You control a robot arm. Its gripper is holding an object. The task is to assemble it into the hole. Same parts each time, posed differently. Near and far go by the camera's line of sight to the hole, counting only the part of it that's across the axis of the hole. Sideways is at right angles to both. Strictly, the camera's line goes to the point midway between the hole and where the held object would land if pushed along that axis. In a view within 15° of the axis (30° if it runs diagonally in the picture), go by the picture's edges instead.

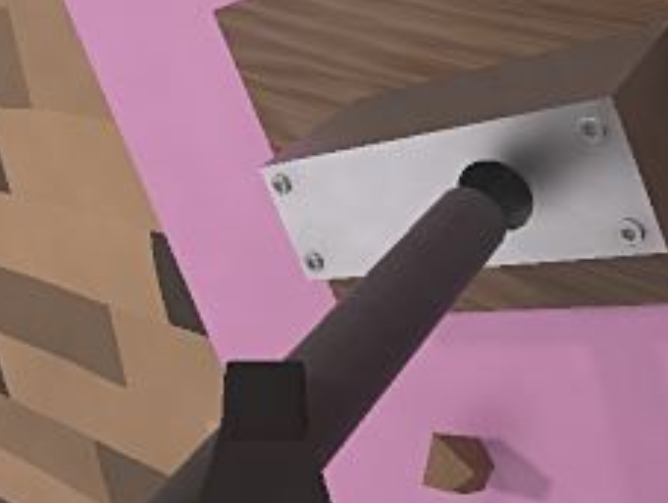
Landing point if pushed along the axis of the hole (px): (491, 196)
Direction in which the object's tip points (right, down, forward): [0.58, -0.36, 0.73]

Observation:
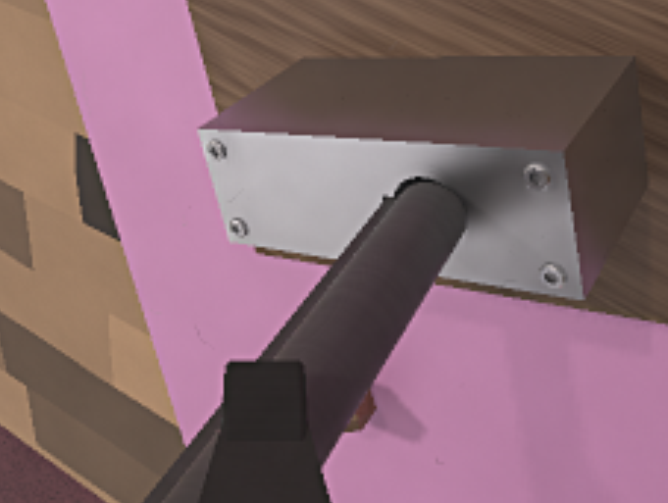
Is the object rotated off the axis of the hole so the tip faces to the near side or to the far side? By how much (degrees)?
Far side, 6.6°
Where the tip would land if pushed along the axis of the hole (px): (436, 209)
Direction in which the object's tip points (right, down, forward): [0.48, -0.36, 0.80]

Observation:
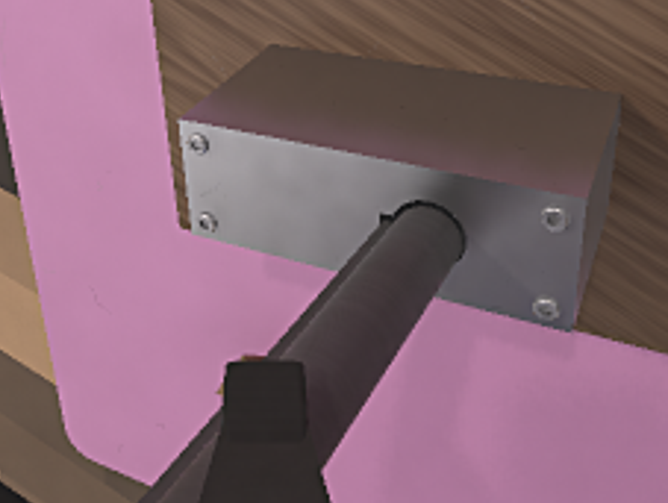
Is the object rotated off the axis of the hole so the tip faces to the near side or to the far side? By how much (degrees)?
Far side, 6.6°
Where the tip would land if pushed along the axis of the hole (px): (429, 235)
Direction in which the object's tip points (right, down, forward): [0.47, -0.29, 0.83]
